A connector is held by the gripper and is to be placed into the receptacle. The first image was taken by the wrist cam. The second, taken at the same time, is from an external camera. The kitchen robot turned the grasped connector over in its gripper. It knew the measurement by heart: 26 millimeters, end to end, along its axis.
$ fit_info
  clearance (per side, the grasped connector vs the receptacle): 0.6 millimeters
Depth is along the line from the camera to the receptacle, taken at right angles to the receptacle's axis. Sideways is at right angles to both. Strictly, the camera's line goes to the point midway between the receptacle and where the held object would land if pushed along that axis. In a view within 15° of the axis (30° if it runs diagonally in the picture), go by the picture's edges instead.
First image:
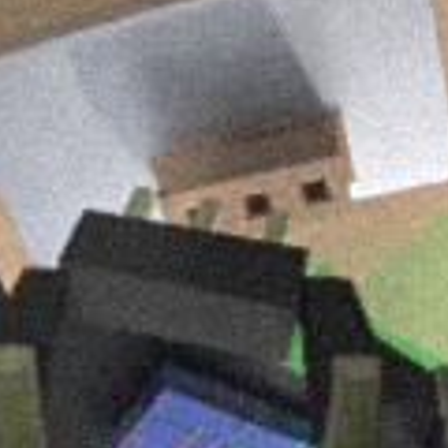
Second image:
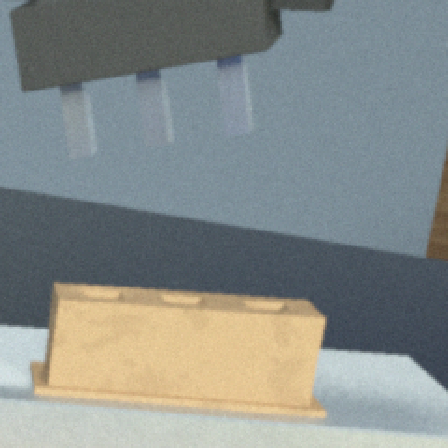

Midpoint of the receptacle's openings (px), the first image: (257, 205)
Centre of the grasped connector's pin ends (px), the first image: (212, 206)
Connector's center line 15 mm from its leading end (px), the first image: (190, 265)
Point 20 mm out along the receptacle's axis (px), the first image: (262, 265)
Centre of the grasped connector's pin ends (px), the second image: (159, 143)
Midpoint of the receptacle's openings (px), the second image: (184, 299)
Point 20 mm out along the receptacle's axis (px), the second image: (204, 169)
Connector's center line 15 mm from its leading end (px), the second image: (147, 49)
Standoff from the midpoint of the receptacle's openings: 21.9 mm
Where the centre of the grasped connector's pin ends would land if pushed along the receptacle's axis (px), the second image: (140, 278)
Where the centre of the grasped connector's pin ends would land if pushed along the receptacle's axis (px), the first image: (211, 143)
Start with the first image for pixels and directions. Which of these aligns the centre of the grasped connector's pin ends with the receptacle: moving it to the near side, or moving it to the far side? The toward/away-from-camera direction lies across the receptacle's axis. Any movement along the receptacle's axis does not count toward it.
Far side
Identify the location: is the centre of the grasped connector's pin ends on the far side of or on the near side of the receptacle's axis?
Near side
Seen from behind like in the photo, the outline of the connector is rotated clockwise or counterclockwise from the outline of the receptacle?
clockwise
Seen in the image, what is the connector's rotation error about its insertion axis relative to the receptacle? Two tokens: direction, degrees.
clockwise 18
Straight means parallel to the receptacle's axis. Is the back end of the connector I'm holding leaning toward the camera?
No.
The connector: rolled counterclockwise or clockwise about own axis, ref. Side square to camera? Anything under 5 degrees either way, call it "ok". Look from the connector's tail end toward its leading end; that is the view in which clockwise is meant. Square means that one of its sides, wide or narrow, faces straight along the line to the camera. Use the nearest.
Counterclockwise
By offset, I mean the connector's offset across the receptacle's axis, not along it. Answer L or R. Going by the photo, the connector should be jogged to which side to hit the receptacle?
R
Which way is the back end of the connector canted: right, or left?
It's canted left.
